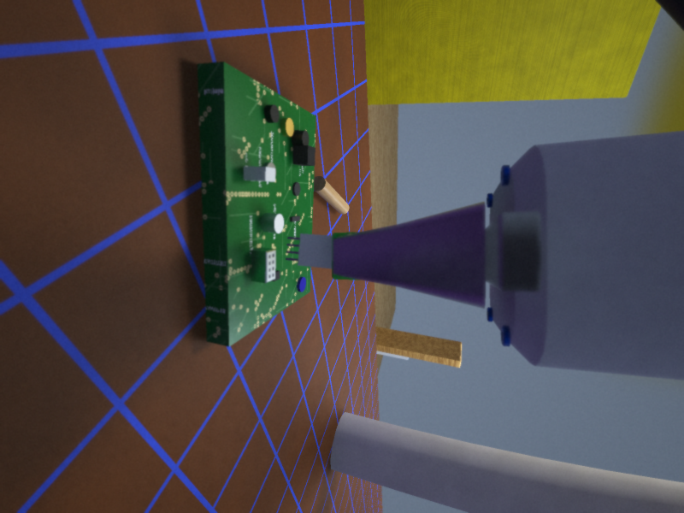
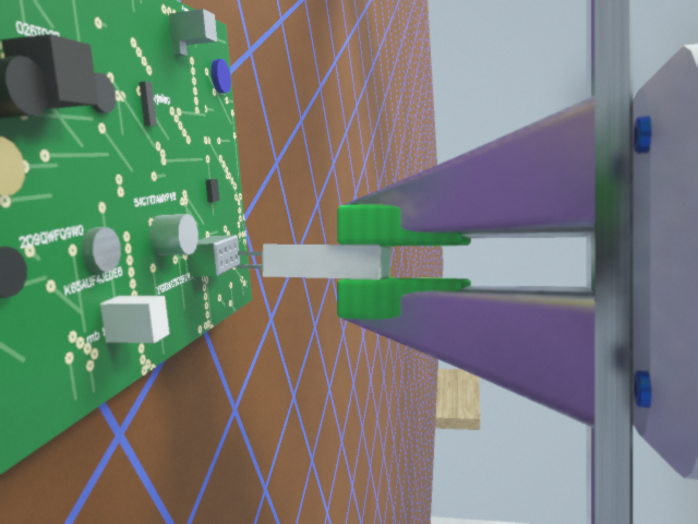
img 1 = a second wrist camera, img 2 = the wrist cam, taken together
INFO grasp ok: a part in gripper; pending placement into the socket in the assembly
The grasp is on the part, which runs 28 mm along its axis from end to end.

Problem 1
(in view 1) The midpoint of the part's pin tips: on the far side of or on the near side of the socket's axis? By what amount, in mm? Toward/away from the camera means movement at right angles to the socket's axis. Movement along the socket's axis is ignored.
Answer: near side, 1.6 mm
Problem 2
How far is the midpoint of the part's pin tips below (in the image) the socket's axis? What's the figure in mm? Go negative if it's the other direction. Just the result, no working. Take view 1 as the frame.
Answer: -7.2
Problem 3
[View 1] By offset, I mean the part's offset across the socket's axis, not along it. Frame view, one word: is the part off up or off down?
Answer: up
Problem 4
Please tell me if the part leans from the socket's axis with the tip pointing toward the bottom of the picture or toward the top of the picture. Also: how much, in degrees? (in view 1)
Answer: down, 1°
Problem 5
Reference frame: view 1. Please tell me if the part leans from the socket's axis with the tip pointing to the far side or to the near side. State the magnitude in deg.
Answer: far side, 2°
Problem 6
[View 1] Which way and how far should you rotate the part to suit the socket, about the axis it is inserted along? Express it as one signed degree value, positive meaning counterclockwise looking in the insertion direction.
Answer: +11°
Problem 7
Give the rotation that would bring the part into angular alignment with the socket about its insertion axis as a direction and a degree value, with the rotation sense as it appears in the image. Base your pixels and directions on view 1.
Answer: anticlockwise 11 deg
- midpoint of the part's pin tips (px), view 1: [288, 248]
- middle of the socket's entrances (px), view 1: [271, 265]
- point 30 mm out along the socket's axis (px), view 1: [347, 276]
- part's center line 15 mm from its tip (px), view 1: [326, 251]
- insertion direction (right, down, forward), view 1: [-0.95, -0.11, 0.30]
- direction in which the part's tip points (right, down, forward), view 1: [-0.94, -0.09, 0.34]
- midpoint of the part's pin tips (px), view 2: [246, 259]
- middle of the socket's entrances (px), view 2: [228, 254]
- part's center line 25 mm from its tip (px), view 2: [369, 262]
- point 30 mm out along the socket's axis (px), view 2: [366, 251]
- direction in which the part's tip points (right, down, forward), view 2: [-0.97, -0.02, 0.24]
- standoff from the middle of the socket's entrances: 7.0 mm
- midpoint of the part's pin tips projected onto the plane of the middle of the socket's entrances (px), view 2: [213, 260]
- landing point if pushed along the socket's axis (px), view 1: [271, 246]
